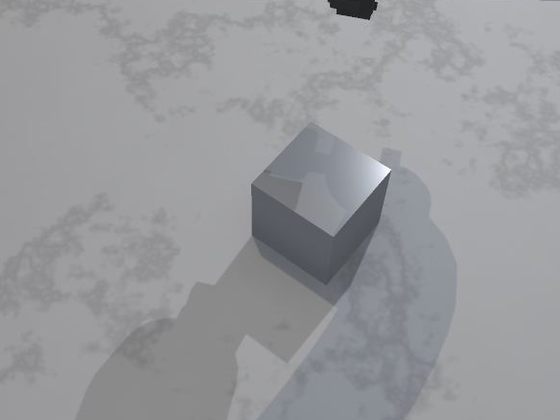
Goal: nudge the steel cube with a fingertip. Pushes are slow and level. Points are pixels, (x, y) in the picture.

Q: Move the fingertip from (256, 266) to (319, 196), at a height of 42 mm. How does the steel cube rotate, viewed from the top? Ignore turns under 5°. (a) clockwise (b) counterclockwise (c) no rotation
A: c
